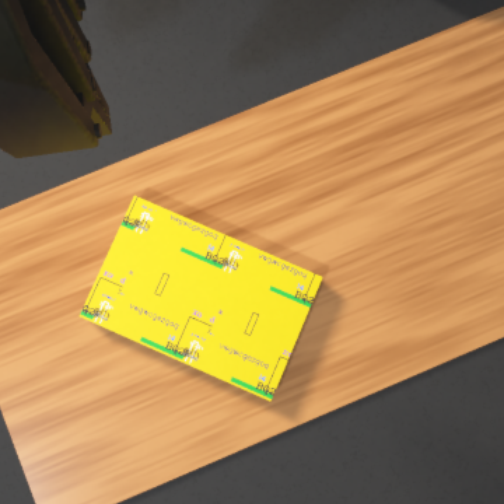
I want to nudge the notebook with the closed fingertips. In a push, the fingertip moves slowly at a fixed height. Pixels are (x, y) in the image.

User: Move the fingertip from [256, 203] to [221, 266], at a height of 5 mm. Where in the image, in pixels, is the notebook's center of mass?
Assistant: [201, 296]

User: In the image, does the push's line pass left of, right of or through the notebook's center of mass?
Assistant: Through it

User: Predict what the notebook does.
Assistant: It slides along with almost no turn.
